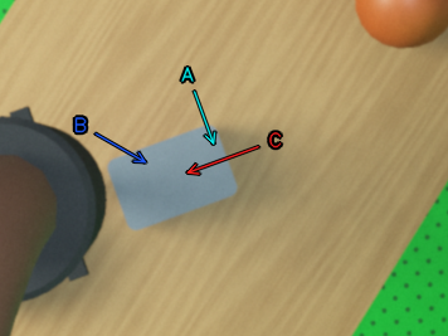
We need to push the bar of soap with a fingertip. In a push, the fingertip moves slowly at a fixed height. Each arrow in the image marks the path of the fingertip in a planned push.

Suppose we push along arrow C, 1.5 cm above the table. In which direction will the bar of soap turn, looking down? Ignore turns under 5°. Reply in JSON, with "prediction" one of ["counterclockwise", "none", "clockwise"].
{"prediction": "none"}
